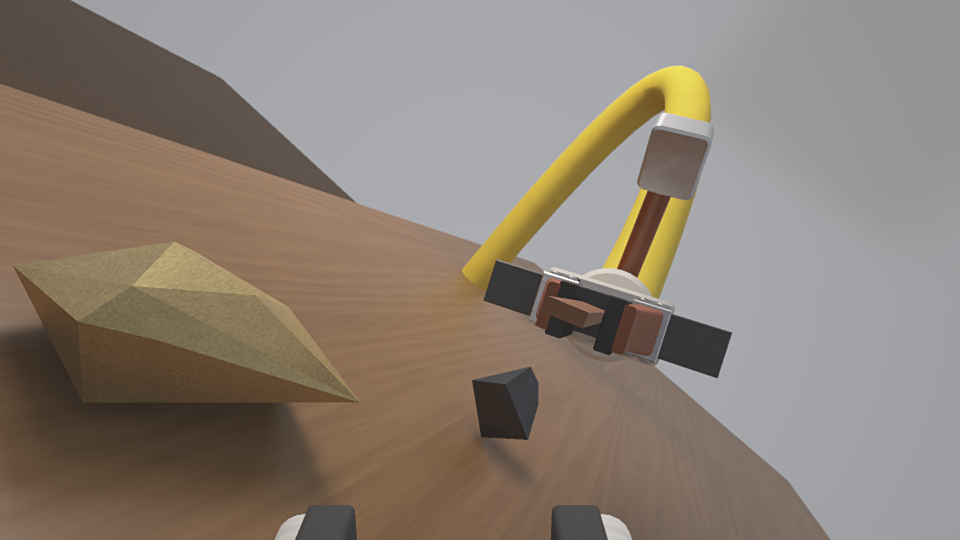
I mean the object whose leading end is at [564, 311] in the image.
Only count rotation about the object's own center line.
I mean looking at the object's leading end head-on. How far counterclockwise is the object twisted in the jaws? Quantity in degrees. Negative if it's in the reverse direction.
-5
